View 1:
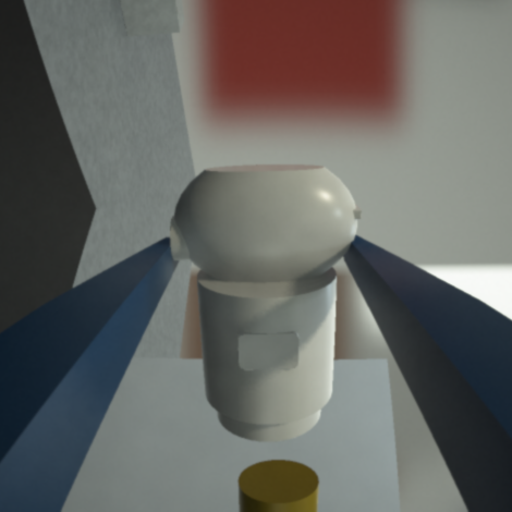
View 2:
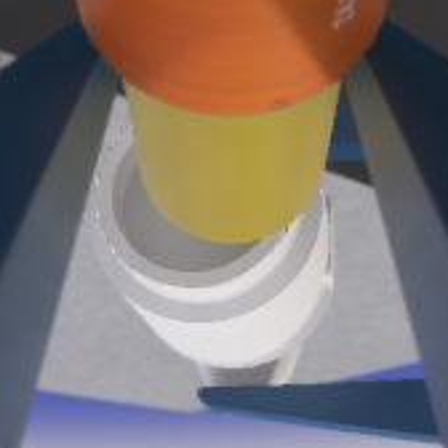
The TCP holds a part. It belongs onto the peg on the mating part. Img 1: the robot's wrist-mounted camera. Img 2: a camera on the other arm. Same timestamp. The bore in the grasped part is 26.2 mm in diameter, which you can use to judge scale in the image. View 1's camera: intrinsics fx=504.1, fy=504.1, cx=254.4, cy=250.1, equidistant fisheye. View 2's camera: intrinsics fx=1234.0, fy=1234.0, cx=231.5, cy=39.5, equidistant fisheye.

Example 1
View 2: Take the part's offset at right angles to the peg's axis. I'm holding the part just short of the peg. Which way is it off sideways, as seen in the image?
Left.
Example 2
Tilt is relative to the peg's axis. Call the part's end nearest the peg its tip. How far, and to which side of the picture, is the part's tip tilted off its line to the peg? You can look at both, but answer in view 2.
8° to the left
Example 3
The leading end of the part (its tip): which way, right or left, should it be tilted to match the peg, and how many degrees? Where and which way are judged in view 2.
Right, 8°
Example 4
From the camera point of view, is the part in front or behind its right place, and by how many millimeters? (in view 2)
Behind, 3.2 mm
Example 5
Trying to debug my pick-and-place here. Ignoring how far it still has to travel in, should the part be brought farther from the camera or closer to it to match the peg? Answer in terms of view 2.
Closer
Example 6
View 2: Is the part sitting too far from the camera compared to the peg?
Yes
